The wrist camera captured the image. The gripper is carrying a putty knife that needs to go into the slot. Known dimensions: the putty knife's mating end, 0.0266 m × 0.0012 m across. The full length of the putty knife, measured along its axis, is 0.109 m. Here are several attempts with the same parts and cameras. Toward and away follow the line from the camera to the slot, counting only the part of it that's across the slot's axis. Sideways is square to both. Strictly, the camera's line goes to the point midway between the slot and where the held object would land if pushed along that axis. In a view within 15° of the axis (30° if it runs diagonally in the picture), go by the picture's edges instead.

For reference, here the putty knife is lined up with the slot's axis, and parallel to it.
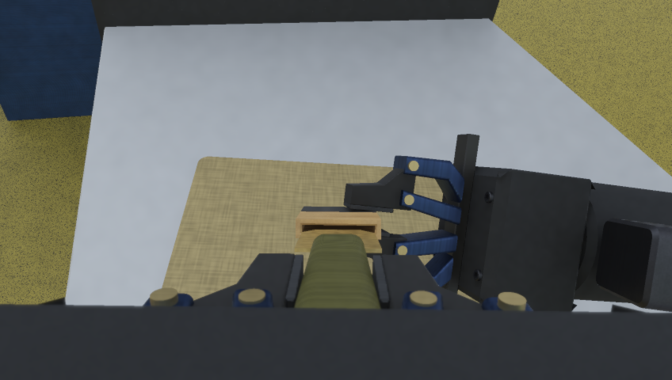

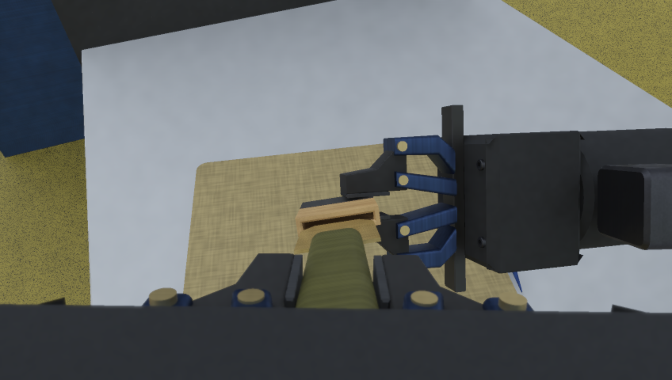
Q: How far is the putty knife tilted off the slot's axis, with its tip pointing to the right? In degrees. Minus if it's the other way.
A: 0
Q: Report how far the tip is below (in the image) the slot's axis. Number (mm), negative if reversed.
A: -1
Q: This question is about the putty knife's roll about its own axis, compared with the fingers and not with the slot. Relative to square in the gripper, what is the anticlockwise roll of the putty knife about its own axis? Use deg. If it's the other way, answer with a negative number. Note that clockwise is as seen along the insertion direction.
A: 9
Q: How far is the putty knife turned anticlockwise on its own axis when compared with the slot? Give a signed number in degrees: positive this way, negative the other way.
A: 0

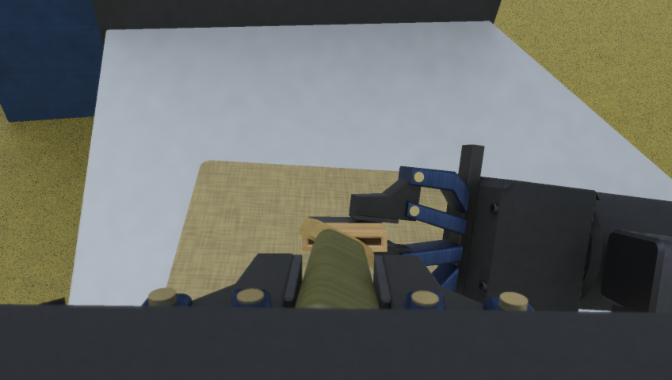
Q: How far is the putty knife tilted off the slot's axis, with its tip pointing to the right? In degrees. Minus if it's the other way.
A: 0
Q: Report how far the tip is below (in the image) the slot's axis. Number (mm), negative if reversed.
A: -5
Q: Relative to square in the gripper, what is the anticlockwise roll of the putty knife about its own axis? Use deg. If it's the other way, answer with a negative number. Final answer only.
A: -25
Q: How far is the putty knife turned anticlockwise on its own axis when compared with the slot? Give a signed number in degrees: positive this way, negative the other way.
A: -25

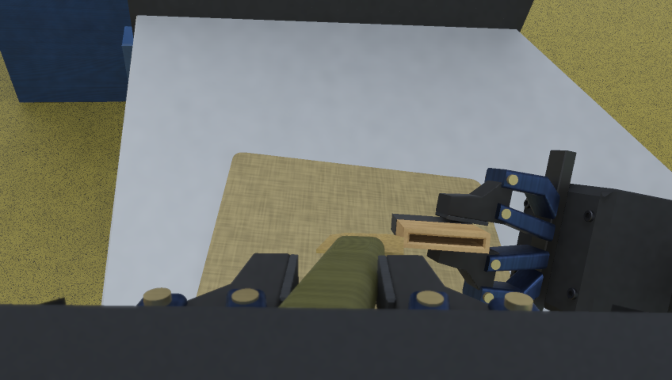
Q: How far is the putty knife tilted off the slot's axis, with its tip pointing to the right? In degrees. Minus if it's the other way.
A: 8
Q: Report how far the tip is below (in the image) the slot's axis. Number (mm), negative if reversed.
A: -3
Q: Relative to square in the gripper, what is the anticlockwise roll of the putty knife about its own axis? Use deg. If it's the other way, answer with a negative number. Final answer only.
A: 0
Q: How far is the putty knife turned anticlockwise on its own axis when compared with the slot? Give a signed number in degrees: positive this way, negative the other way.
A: 3

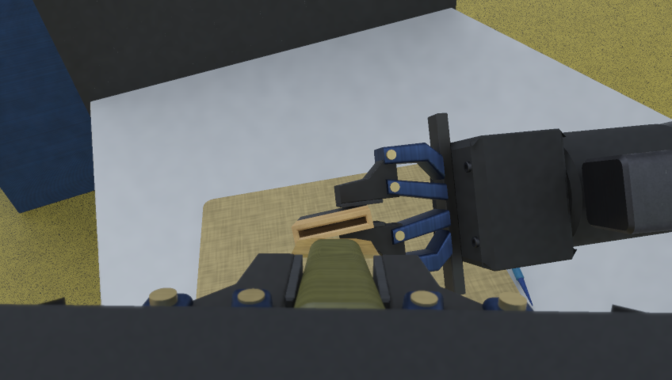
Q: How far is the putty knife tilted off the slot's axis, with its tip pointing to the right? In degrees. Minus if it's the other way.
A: -2
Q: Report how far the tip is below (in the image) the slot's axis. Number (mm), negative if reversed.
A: 3
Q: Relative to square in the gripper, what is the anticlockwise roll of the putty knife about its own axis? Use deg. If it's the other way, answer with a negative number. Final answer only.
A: 0
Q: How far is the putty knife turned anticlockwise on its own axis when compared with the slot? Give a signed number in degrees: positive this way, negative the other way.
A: -13

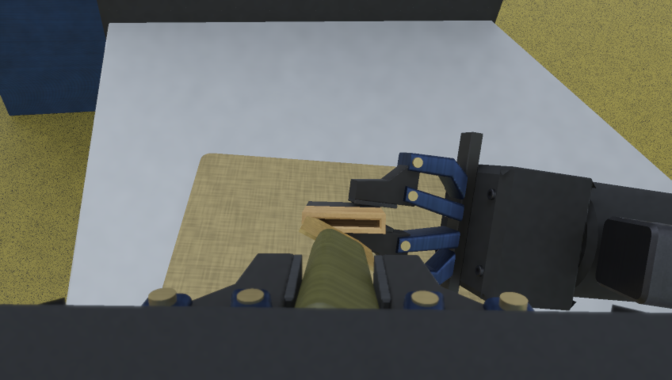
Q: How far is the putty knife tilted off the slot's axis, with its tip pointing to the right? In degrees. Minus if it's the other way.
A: 0
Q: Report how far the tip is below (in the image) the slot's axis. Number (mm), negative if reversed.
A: 2
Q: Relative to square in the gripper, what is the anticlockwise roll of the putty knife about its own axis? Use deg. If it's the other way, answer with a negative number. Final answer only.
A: -28
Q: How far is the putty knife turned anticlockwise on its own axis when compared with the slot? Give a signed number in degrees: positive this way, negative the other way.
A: -27

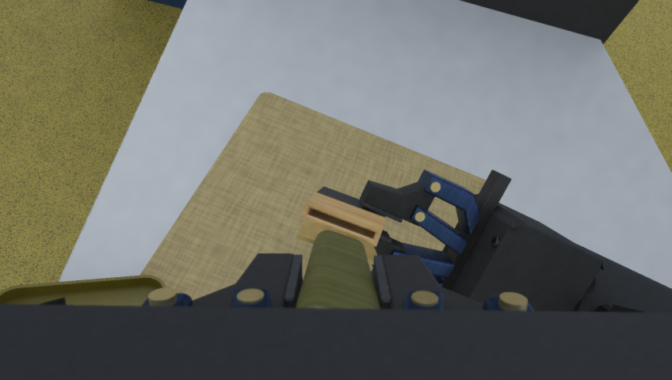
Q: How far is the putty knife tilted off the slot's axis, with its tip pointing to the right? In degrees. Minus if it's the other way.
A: -5
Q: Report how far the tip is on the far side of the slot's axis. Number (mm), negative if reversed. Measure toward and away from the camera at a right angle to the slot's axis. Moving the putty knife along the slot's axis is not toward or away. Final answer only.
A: 0
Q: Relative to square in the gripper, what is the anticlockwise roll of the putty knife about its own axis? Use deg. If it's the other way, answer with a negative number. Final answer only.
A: -18
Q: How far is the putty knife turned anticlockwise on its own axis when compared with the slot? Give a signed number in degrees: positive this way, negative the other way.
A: 0

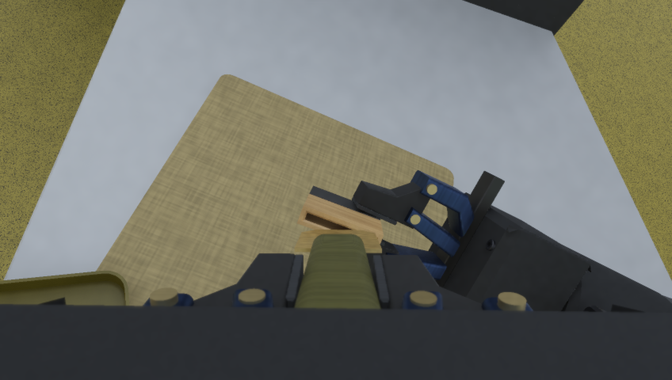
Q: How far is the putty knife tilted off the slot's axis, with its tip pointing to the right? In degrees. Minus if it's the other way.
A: -1
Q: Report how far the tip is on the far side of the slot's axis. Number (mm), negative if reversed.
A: 0
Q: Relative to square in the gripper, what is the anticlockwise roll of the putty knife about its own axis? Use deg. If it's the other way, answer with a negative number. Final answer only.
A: 0
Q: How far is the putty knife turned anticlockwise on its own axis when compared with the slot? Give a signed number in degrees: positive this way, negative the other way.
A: 20
